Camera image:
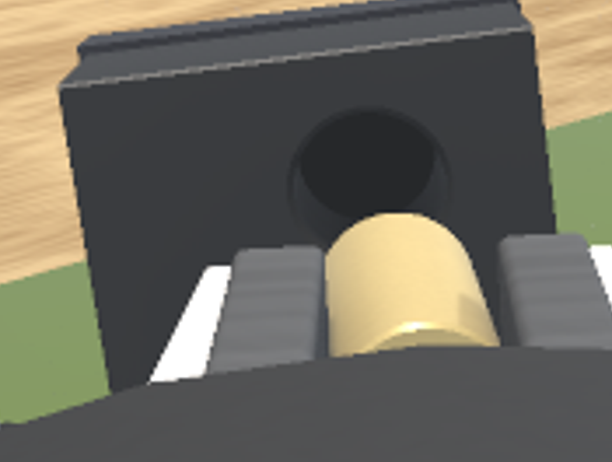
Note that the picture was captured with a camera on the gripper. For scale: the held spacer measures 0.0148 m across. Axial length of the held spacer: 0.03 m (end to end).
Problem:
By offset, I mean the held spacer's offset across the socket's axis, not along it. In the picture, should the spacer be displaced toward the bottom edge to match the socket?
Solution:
No
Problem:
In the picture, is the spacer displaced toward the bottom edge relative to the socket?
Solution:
Yes
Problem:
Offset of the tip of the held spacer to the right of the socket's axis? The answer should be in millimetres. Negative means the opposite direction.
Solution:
2.0
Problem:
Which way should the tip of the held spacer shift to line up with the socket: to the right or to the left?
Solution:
left
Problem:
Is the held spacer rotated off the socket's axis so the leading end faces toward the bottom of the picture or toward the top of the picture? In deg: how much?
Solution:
7° up
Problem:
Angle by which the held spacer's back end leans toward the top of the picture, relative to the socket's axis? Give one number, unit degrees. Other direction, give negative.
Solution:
-7
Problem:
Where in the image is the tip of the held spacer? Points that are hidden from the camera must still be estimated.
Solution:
[396, 287]
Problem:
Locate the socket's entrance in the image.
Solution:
[370, 189]
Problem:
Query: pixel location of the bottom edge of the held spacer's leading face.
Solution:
[397, 360]
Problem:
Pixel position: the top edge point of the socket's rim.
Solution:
[368, 113]
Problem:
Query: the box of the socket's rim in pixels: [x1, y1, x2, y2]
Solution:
[293, 113, 446, 263]
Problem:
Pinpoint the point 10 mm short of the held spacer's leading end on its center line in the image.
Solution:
[405, 323]
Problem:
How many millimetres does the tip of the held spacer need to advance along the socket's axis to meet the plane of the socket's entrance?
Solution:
Can't tell exactly when looking along the axis: probably 9 to 32 mm. A look from the side would help.
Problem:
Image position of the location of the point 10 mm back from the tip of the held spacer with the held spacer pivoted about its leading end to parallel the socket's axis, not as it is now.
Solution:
[399, 311]
